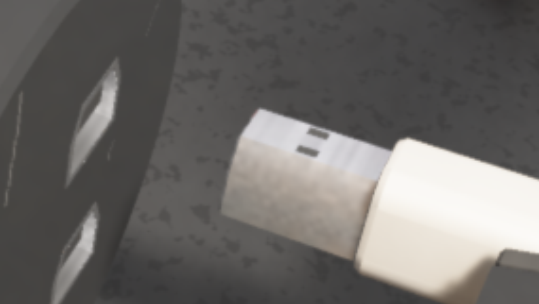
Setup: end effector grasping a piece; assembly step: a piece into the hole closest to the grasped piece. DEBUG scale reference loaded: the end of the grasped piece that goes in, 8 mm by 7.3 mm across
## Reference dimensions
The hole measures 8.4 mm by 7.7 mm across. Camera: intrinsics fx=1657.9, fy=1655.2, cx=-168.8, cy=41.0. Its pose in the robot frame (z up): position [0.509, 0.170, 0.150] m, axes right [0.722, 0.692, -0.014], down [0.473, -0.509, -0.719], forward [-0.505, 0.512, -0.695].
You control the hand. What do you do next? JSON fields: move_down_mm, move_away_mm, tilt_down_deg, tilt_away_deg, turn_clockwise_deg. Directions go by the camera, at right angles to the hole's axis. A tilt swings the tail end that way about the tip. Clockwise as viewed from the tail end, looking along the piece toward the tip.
{"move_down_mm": 1.7, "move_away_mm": -2.9, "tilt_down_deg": 4, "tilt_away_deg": 0, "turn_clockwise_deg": -16}

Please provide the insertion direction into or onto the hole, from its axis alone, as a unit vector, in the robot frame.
[-0.98, -0.20, 0.00]

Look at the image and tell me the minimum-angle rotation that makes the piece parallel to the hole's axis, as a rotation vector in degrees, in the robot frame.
[-1, 3, -3]

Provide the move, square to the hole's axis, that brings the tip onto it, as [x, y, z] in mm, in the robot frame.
[0.6, -3.2, 1.0]

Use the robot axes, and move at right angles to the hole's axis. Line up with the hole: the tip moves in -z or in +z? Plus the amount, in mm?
+z, 1.0 mm
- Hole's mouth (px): (94, 118)
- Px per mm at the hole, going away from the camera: 2.7
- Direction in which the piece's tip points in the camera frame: [-0.87, -0.30, 0.40]
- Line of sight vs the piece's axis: 81 degrees
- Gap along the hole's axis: 12.4 mm
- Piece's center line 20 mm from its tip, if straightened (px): (468, 251)
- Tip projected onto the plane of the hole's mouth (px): (109, 103)
